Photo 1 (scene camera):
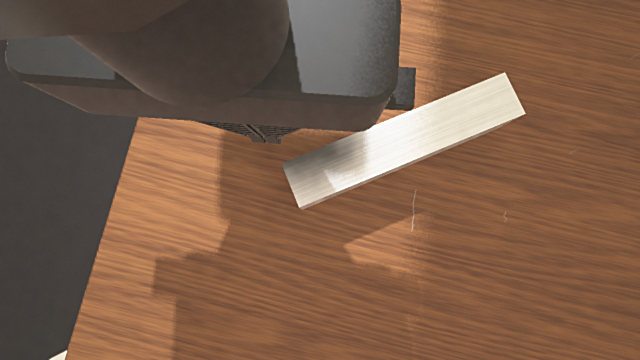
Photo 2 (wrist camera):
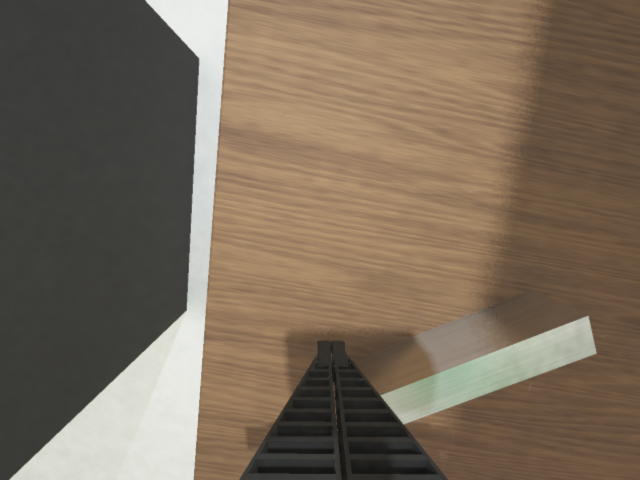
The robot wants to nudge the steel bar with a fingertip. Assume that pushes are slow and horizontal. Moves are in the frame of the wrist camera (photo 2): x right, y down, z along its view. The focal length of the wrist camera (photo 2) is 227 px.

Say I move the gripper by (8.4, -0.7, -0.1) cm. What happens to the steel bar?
It slides along with almost no turn.
